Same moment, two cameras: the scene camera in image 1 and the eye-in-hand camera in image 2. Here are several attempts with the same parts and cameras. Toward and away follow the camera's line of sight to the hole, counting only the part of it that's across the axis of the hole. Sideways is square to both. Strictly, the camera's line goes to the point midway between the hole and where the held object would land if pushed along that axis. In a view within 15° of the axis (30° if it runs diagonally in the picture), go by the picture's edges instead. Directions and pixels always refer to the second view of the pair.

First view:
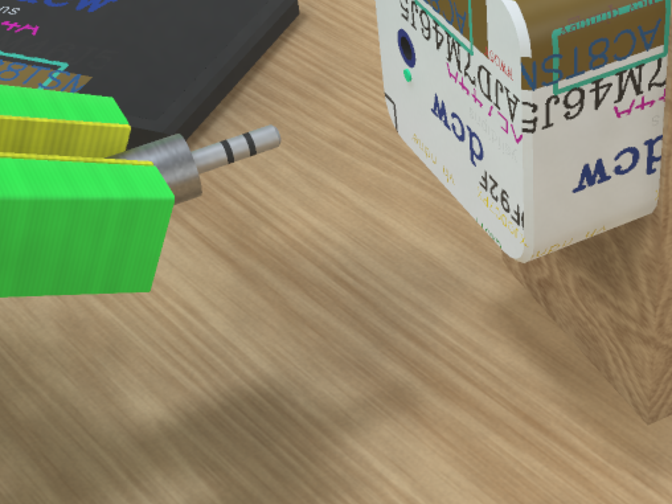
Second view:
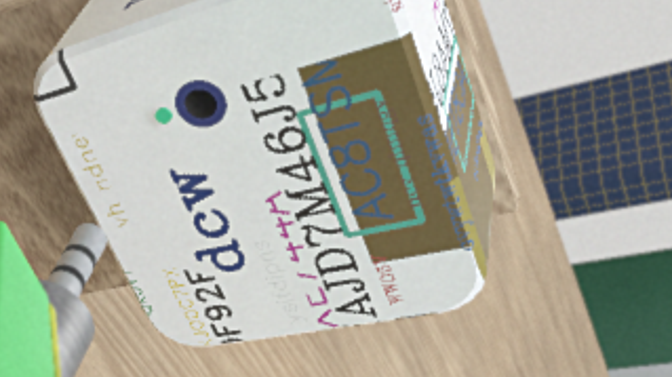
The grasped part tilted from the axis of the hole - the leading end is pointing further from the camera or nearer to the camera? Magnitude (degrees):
0°
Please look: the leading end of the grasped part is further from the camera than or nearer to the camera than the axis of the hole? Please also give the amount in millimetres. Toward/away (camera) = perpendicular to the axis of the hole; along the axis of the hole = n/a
further, 6 mm

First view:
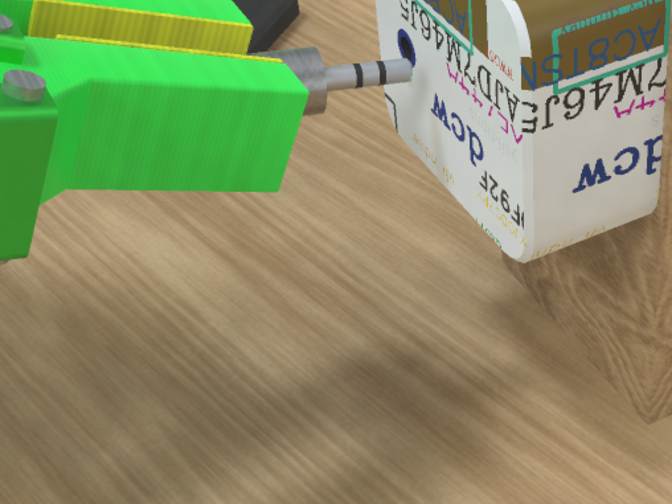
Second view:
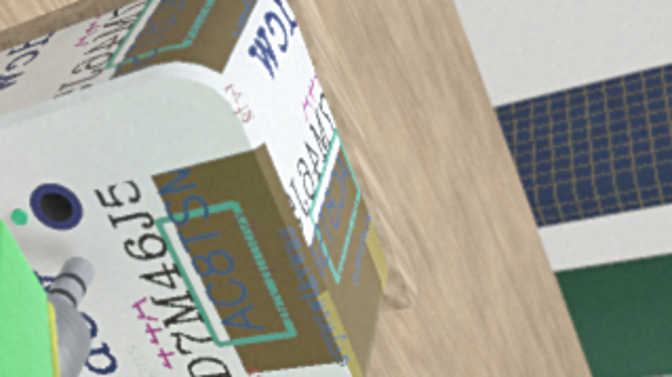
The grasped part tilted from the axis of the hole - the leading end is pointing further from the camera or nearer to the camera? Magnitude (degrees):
further, 11°
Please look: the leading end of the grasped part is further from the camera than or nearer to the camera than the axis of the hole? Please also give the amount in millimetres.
further, 4 mm
